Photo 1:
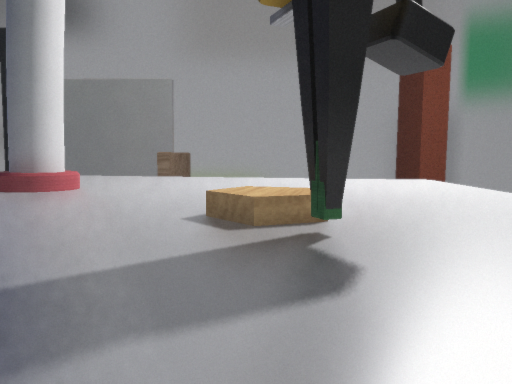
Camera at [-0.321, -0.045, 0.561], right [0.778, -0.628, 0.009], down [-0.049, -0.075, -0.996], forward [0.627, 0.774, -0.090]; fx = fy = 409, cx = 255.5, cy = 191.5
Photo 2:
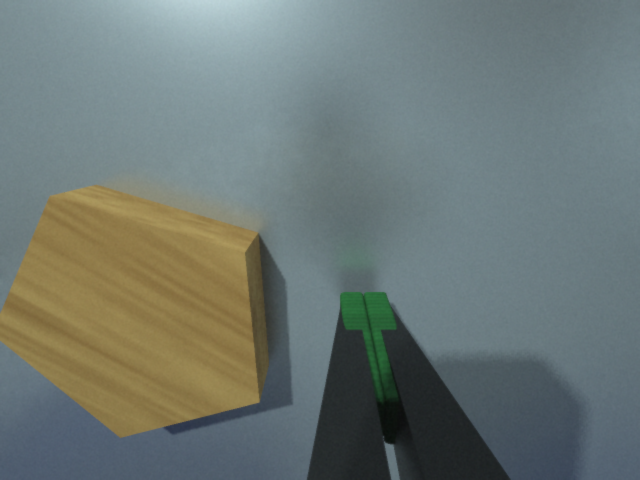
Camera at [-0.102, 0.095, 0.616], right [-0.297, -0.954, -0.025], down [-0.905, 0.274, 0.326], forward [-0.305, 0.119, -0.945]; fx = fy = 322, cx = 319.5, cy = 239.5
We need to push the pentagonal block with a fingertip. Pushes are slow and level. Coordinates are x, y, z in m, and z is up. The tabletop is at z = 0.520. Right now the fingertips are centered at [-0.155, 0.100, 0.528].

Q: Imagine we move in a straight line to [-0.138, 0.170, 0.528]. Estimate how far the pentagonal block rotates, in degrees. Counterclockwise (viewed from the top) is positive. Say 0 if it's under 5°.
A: 0
